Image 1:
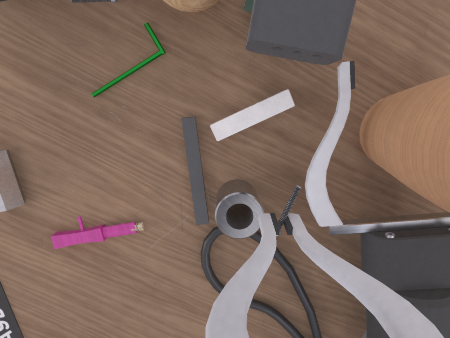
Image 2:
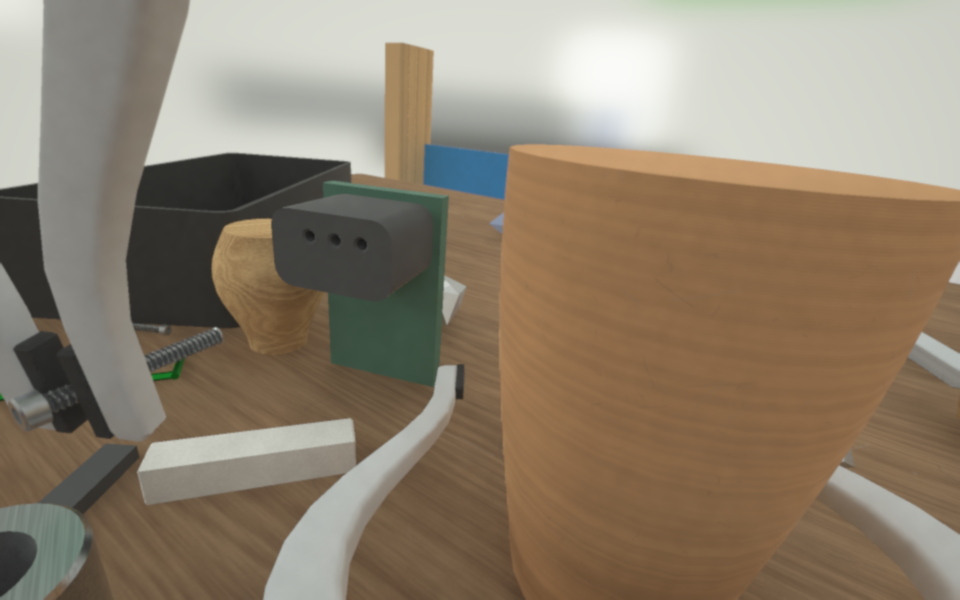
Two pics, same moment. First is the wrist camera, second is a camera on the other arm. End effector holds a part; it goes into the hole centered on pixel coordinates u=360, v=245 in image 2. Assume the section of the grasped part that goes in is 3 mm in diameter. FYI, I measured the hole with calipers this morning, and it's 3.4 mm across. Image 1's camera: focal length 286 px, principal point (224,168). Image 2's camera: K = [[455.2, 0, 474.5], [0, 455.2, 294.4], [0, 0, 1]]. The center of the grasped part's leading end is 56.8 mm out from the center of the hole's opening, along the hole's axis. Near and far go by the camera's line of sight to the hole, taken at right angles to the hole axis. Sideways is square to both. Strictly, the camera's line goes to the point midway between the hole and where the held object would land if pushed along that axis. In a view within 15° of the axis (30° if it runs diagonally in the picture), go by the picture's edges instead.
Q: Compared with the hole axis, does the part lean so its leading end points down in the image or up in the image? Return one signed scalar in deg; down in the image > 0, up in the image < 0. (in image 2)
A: 5
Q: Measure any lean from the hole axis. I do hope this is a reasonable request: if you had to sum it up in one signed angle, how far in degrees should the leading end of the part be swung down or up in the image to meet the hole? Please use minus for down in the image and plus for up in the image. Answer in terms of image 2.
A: +5°
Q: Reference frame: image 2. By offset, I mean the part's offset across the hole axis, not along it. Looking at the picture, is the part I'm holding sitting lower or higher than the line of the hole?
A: lower
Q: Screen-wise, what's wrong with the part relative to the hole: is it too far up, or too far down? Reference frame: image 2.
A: It's too far down on the screen.
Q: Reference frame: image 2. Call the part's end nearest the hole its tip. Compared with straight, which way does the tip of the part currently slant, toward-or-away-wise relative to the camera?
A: Toward the camera
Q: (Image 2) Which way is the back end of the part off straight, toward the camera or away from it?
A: Away from the camera, by 12°.
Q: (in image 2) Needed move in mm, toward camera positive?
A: -3.8 mm
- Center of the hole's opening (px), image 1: (317,56)
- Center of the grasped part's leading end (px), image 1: (298,186)
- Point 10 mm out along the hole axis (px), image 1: (311,80)
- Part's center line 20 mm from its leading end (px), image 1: (280,223)
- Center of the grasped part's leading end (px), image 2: (218,335)
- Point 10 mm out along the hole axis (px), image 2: (341,253)
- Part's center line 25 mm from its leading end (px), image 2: (29,411)
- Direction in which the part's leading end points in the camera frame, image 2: [0.49, -0.31, 0.81]
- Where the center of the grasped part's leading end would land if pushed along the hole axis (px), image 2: (377,252)
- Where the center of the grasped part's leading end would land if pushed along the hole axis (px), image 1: (328,59)
